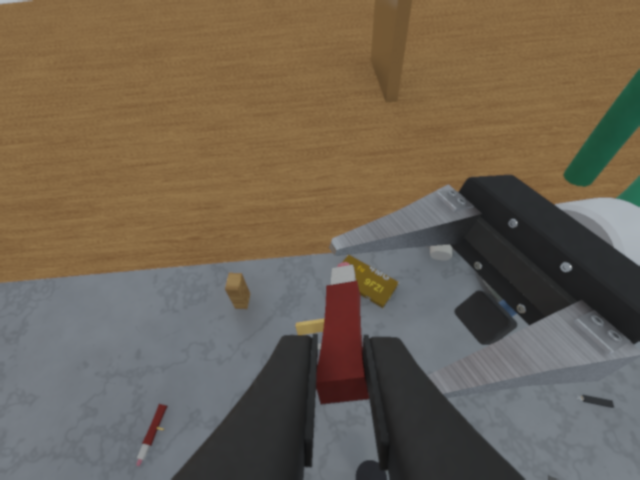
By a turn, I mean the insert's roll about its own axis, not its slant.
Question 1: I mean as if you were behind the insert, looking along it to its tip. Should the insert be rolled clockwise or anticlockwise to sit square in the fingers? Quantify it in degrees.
Clockwise, 12 deg
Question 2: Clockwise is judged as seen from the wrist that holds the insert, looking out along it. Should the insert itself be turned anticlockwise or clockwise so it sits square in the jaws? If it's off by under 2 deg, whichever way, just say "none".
Clockwise
